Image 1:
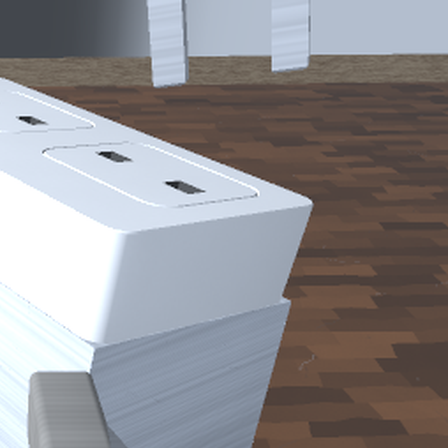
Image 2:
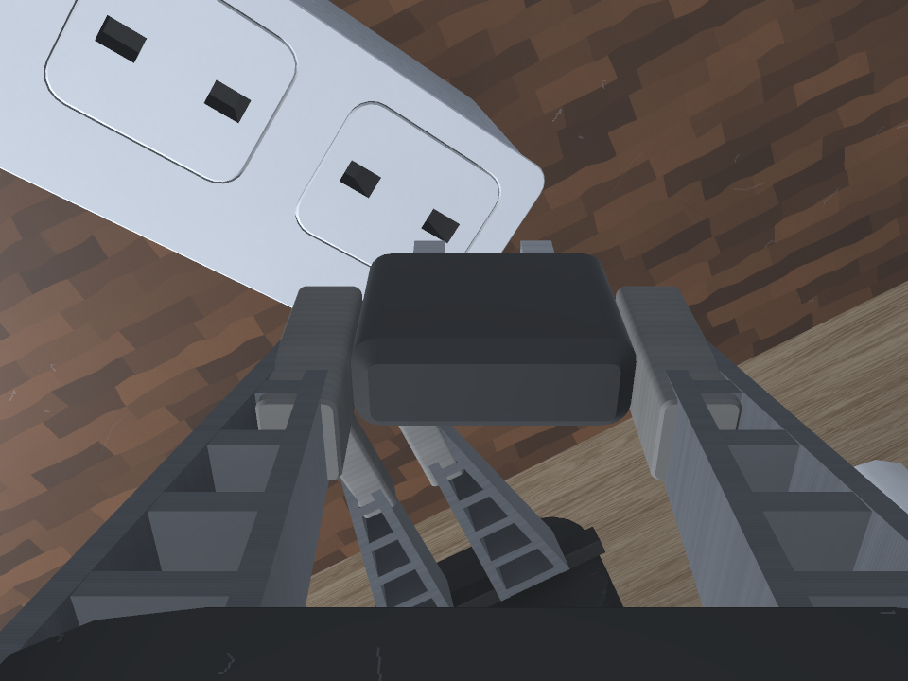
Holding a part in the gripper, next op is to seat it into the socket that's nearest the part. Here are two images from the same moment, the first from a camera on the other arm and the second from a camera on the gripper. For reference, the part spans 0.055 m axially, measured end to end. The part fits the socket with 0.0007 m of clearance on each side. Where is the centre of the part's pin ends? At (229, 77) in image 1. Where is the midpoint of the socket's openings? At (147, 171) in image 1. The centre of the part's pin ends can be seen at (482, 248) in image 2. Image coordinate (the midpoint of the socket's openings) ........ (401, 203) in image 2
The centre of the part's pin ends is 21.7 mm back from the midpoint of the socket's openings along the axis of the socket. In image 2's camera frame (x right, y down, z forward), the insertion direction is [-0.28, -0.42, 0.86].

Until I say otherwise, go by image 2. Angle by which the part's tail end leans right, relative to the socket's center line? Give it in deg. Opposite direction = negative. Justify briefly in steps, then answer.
Leading end at (482, 248)
50 mm back along its center line: (492, 376)
If it were straight, that would be at (583, 351)
The difference has a component of 85.5 px left
At about 6.04 px/mm, that's 85.5 / 6.04 = 14.2 mm
Its tail end leans asin(14.2 / 50) = 16° that way, so its leading end points right
=> -16
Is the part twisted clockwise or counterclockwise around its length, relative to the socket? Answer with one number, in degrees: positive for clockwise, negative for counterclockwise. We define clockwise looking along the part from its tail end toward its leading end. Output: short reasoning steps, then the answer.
Across its leading end, its midline runs from (414, 248) to (550, 248)
Matched to the socket, that would run from (426, 211) to (536, 283)
So it's rolled about 35° counterclockwise
=> -35
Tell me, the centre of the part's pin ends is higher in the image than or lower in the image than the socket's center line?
Lower
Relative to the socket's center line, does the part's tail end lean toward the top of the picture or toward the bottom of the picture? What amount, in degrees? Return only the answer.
Down, 4 deg
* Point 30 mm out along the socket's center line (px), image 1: (181, 18)
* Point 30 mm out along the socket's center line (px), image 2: (436, 245)
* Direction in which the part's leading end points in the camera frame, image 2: [0.00, -0.50, 0.87]
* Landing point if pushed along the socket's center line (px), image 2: (453, 218)
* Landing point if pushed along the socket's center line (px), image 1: (199, 188)
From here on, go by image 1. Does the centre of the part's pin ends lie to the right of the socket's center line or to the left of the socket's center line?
Right
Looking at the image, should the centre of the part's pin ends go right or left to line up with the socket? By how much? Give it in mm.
Left, 11.5 mm
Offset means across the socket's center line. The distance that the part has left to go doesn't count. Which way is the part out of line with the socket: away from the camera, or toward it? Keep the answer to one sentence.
It is out of line toward the camera.
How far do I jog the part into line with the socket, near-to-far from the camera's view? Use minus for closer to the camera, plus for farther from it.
+6.1 mm
